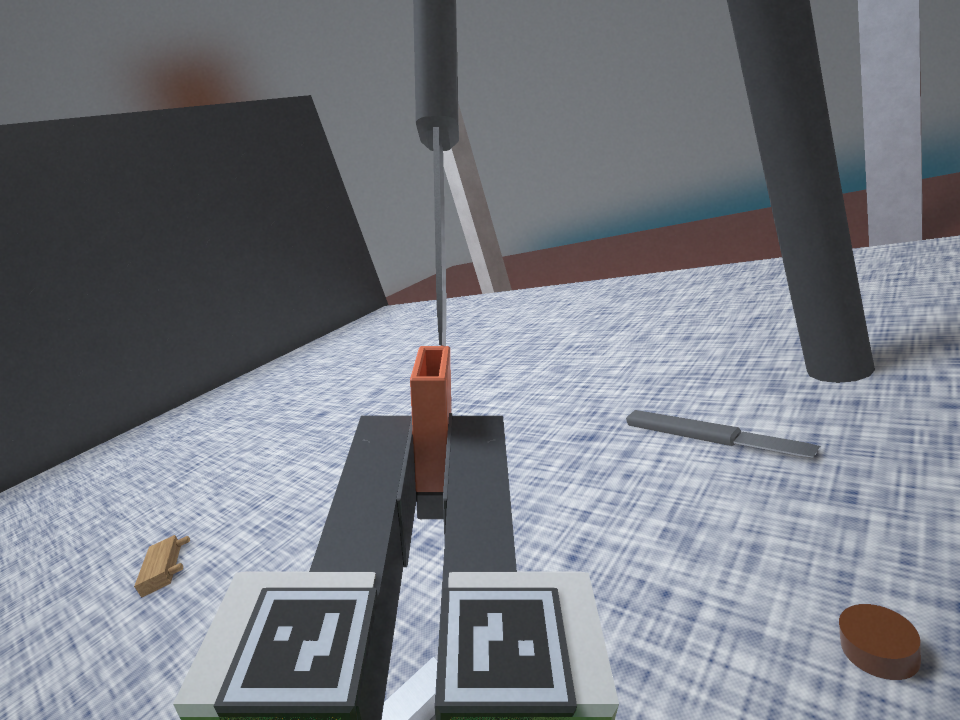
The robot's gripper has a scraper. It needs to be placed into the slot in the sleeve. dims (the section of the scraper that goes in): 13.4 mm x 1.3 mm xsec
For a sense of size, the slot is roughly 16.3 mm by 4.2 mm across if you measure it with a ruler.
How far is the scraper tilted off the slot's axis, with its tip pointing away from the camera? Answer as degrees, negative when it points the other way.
-22
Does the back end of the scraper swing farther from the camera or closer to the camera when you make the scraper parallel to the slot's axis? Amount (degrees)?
closer, 22 degrees
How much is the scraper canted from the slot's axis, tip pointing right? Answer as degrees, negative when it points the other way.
0
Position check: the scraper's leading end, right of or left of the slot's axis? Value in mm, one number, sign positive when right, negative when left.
2.6
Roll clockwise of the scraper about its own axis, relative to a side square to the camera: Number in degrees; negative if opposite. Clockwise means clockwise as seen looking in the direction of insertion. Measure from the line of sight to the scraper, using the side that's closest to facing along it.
4
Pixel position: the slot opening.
(431, 360)
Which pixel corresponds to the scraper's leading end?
(442, 345)
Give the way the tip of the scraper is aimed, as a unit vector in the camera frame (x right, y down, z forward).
[0.02, 1.00, 0.01]
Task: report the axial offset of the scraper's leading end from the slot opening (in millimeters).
3.6 mm
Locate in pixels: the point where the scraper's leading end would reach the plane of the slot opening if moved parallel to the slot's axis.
(443, 360)
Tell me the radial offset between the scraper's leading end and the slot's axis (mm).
2.6 mm
